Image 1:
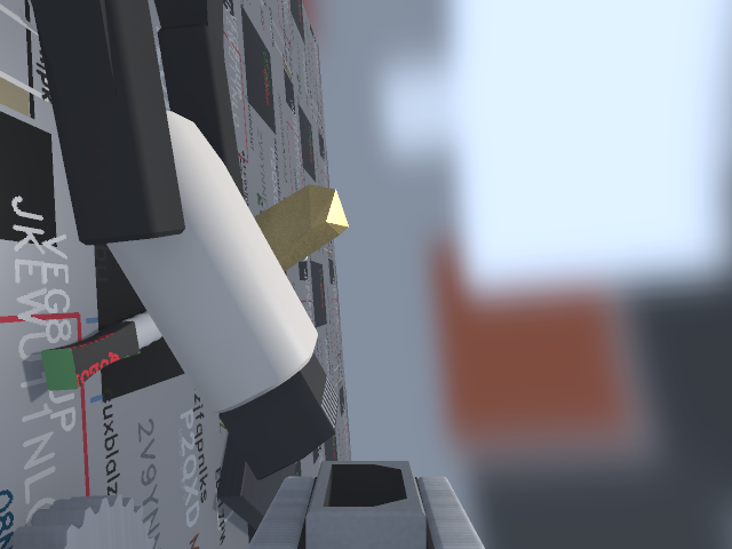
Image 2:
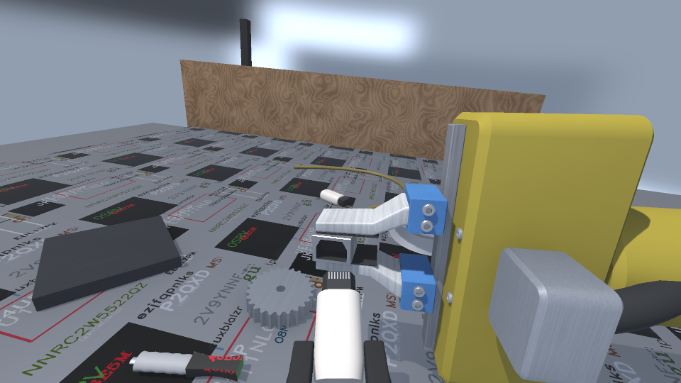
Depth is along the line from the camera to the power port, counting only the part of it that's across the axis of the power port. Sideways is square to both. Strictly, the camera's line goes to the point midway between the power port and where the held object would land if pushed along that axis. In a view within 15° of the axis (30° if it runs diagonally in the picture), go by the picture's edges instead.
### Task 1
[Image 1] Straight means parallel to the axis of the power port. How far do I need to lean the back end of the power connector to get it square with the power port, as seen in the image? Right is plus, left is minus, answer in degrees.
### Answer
28.3°
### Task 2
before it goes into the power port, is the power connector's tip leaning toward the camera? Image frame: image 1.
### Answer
no
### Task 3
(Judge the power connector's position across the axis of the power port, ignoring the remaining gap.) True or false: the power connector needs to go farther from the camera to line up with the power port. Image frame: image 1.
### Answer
True
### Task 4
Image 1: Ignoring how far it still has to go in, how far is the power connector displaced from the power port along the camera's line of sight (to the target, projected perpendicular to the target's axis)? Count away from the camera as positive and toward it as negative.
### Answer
-5.6 mm
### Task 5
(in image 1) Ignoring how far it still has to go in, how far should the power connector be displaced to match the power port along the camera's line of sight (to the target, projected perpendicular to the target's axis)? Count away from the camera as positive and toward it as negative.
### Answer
+5.6 mm
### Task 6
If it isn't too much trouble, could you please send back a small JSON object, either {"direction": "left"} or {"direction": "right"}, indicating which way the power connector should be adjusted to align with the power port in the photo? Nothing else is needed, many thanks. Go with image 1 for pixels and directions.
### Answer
{"direction": "right"}
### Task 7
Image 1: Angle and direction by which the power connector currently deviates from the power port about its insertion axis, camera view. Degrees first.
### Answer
2.1° clockwise
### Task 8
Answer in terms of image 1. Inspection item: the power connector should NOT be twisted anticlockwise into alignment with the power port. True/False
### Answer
False
